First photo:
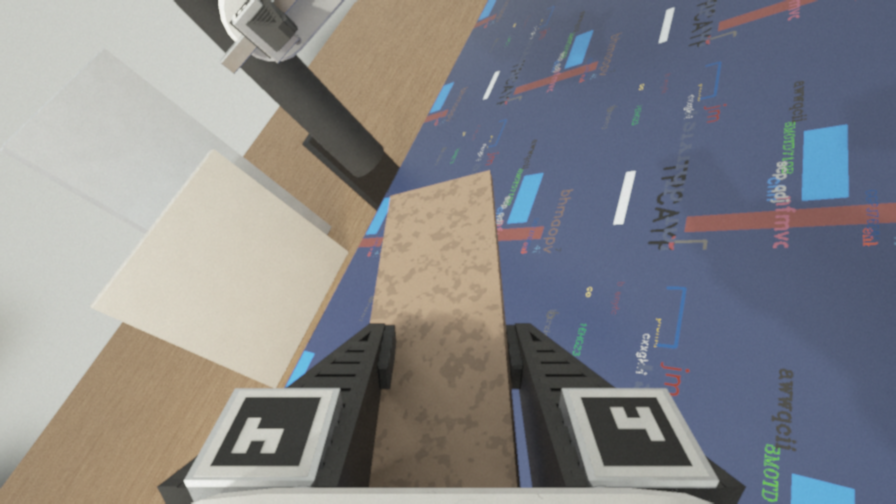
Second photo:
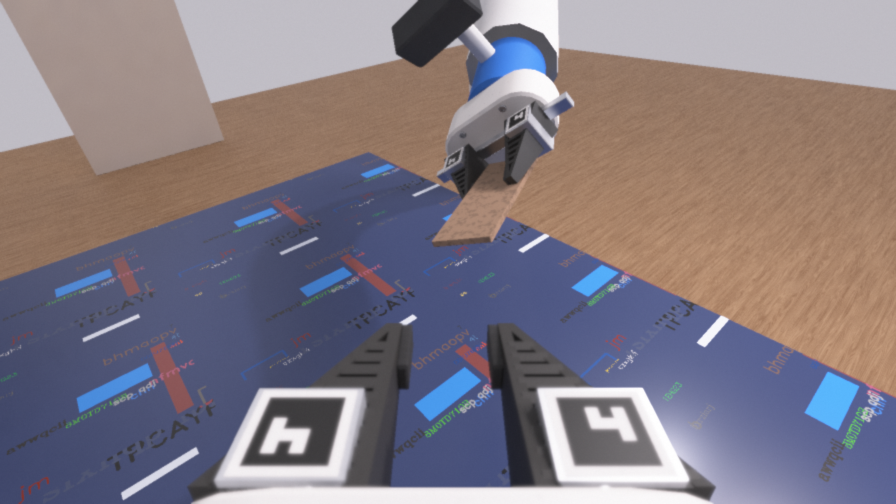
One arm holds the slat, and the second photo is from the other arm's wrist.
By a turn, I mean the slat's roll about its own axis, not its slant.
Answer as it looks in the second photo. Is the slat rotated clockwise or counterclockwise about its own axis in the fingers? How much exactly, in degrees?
clockwise, 18 deg

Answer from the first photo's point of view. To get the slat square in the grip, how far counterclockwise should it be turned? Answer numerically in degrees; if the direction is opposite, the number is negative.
-18

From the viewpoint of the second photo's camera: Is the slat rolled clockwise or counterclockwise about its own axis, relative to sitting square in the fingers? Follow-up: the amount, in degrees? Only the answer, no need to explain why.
clockwise, 18 deg
